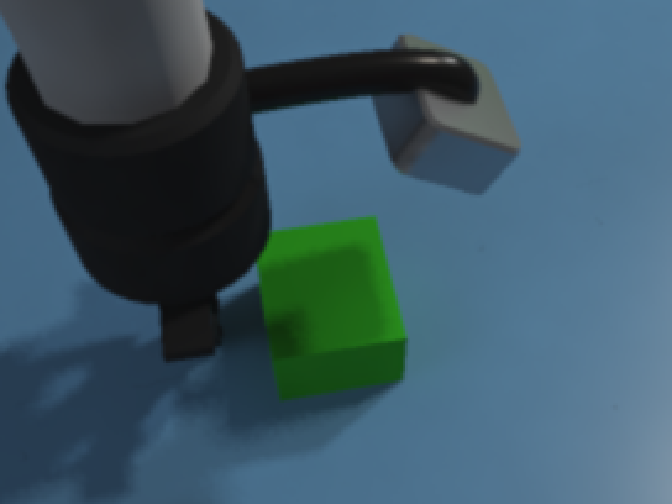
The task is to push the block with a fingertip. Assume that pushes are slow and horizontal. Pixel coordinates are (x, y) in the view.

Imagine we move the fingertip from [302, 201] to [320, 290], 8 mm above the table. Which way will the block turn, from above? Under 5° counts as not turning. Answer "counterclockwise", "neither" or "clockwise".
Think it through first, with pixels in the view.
In the view, it goes mostly down.
The center of mass is at [328, 307]. Projected to the push's height, it's at [329, 319].
The push's line passes through the center of mass.
Pushing down, through the center of mass, slides it with almost no turn.
Answer: neither
